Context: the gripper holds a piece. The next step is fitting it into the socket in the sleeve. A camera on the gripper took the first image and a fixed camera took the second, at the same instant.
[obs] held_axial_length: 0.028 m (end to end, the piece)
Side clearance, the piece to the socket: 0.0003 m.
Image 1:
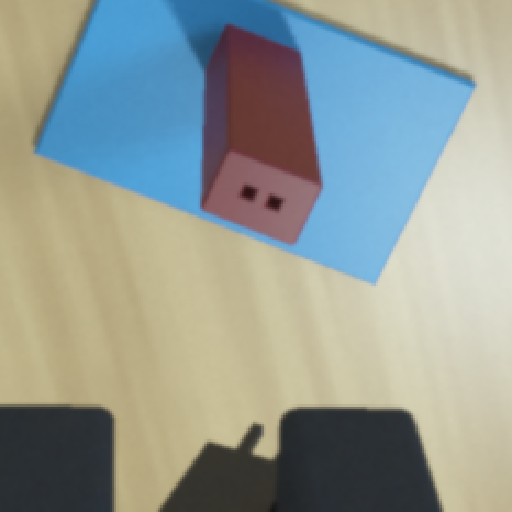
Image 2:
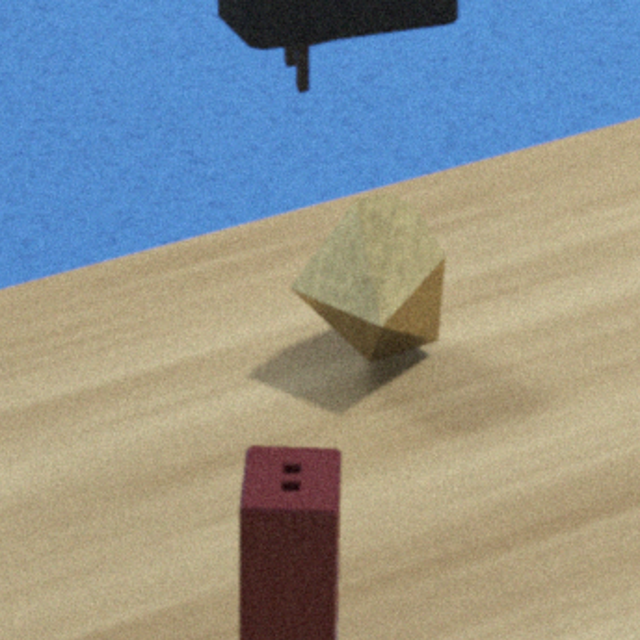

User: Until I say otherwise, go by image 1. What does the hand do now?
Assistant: Tilt the piece's tail end 20° to the right and 10° away from the viewer, pivoting on its tip. Turn it 21° clockwise, as seen from its tail end. Then slide it straight in.
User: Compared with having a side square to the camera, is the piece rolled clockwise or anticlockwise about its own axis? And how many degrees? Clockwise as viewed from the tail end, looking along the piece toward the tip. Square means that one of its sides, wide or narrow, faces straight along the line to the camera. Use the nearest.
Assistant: Anticlockwise, 25°
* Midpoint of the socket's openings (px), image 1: (261, 198)
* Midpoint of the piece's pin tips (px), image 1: (276, 433)
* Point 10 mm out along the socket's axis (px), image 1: (264, 241)
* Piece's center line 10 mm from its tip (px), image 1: (239, 493)
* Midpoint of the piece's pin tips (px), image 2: (296, 75)
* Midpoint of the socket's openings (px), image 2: (291, 477)
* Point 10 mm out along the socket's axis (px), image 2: (292, 388)
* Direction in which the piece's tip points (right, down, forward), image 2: [0.02, 0.62, 0.79]
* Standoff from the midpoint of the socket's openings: 43.1 mm
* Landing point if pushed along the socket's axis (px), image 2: (291, 477)
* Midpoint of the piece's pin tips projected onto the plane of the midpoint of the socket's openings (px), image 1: (261, 198)
